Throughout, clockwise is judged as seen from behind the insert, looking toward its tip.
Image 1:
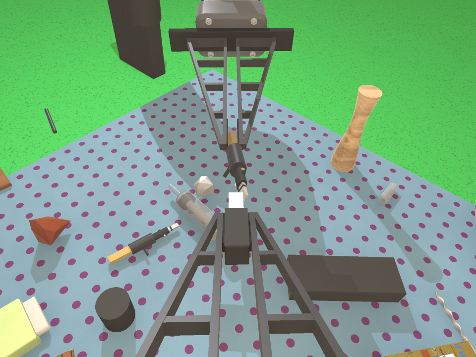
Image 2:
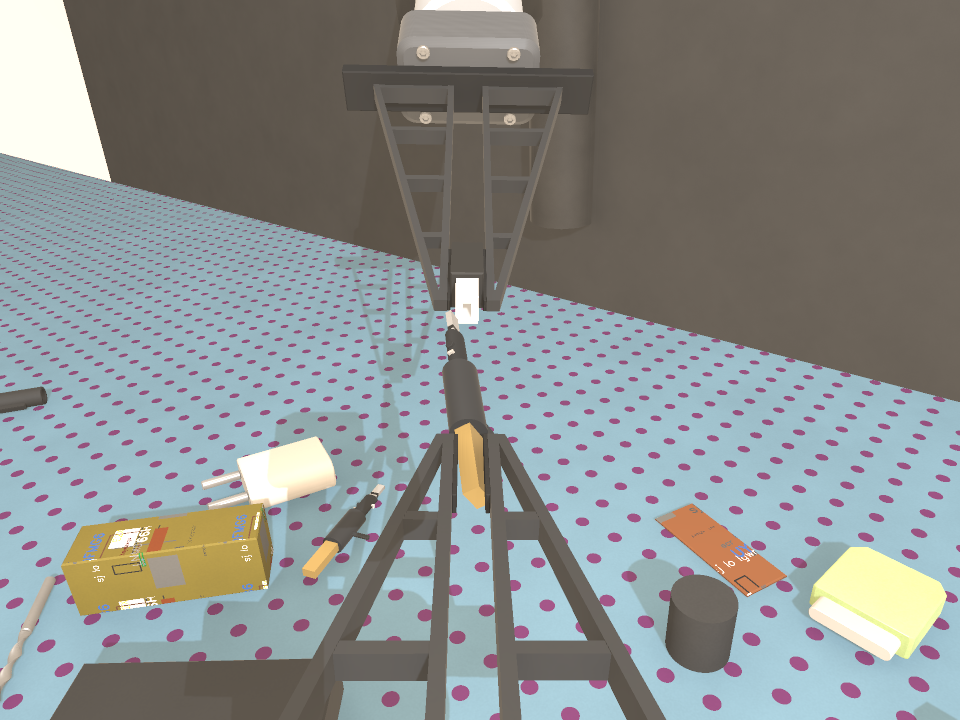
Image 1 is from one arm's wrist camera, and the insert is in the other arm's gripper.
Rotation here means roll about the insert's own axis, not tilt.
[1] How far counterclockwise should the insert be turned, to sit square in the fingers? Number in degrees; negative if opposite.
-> -30
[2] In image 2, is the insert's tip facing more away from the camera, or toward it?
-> Away
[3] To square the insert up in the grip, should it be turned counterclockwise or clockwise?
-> Clockwise
